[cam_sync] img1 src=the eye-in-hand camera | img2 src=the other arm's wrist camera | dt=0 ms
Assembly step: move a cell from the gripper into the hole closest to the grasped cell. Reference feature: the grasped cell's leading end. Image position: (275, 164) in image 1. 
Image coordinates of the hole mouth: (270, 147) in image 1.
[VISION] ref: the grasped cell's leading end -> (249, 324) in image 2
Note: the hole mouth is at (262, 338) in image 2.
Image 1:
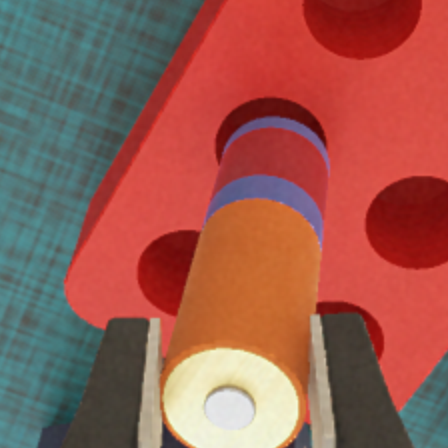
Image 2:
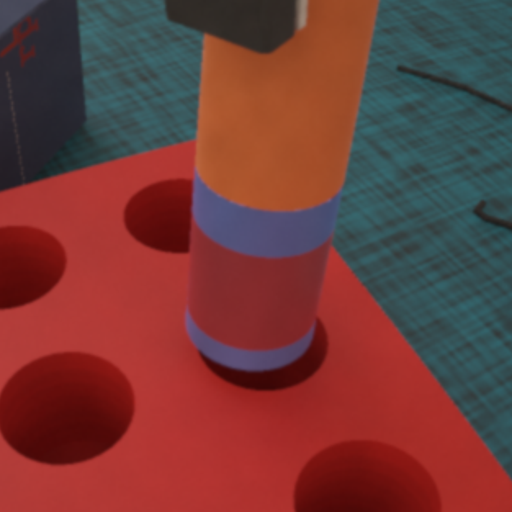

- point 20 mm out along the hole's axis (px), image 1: (268, 199)
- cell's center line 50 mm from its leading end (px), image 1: (246, 318)
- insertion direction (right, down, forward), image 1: [0.02, -0.42, 0.91]
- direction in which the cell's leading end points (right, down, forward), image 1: [0.10, -0.41, 0.91]
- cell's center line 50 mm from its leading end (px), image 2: (286, 46)
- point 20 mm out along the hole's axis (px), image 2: (270, 250)
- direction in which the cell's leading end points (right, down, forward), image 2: [-0.09, 0.69, 0.72]
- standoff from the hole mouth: 2.9 mm
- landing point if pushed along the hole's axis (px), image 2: (248, 336)
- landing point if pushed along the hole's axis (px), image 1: (276, 157)
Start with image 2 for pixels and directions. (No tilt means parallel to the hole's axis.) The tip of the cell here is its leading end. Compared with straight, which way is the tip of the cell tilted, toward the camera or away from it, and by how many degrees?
Toward the camera, 4°
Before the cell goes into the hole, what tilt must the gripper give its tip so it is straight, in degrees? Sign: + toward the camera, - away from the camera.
-4°
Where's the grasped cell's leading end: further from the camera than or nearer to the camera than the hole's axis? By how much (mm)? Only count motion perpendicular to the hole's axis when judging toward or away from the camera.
further, 0.2 mm
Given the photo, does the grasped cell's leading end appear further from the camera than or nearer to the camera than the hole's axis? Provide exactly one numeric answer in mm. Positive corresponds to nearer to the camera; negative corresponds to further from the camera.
-0.2
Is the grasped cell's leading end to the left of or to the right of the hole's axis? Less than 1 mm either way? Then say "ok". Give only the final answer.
left
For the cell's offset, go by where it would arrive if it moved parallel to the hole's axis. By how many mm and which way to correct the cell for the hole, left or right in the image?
2.3 mm right
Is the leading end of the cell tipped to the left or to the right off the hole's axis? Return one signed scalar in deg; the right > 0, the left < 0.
-2
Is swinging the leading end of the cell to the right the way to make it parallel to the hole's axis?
yes
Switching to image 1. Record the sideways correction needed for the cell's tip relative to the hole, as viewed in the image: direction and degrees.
Left, 4°
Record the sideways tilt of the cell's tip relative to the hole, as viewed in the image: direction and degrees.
Right, 4°
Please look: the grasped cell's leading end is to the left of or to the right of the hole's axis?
right
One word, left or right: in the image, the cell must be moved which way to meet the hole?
left
